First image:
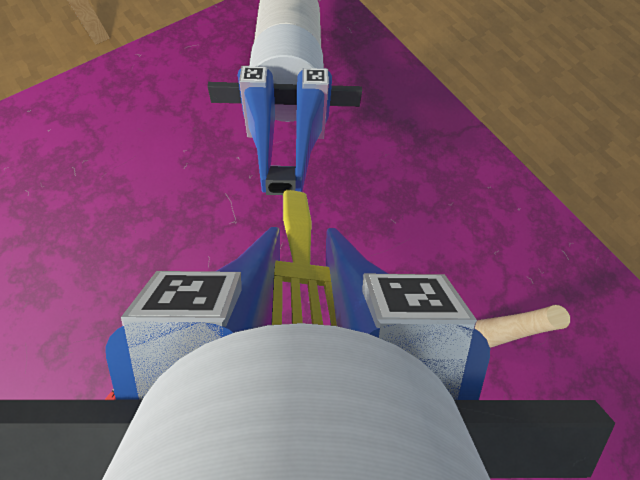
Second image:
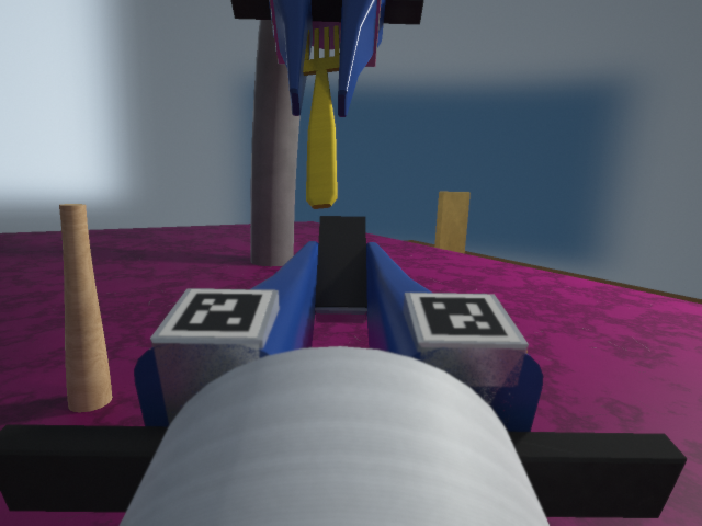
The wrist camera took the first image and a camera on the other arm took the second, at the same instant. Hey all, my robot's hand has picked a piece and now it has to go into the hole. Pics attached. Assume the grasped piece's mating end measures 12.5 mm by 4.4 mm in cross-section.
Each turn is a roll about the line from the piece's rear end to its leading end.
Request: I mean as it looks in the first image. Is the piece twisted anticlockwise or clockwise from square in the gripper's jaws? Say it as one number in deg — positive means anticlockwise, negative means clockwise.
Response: -8

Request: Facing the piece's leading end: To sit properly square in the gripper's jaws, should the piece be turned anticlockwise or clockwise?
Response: Clockwise

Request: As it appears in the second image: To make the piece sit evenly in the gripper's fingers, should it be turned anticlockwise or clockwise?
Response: Clockwise
